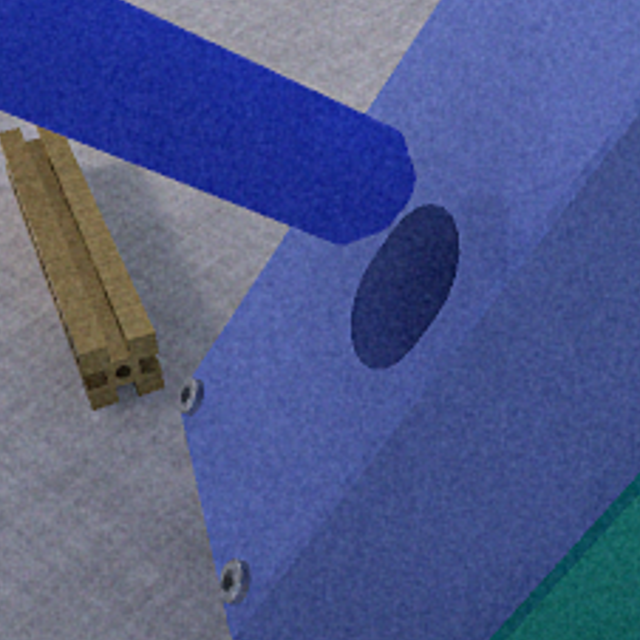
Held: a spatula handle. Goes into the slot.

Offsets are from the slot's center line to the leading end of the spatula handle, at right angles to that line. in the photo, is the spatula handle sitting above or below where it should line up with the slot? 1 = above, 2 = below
1

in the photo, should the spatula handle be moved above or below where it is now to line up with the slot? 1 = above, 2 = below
2

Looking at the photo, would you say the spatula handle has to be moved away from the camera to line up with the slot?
Yes
